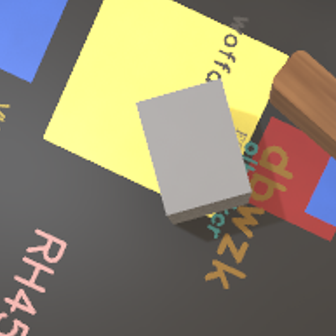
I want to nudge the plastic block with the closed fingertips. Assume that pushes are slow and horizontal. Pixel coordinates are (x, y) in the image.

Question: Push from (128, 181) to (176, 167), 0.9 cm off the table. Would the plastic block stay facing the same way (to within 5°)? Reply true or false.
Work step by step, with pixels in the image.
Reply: In the image, it goes mostly right.
The center of mass is at (195, 156). Projected to the push's height, it's at (196, 161).
The push's line passes through the center of mass.
Pushing right, through the center of mass, slides it with almost no turn.
Answer: true
